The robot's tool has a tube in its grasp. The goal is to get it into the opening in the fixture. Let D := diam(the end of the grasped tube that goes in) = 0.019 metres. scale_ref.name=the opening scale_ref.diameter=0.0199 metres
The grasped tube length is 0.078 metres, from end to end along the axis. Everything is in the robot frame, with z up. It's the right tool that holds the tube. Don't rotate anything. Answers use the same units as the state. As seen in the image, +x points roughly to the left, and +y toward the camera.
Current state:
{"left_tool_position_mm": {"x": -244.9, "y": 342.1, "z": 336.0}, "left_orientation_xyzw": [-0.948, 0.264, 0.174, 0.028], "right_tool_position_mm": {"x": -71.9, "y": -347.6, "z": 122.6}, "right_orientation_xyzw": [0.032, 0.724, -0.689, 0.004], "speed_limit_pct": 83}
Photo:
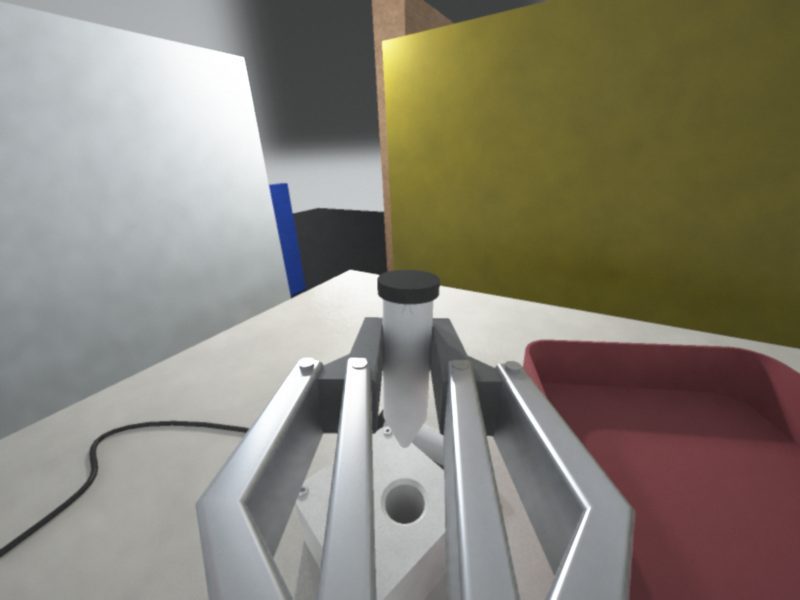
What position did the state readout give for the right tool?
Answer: {"x": -71.9, "y": -347.6, "z": 122.6}
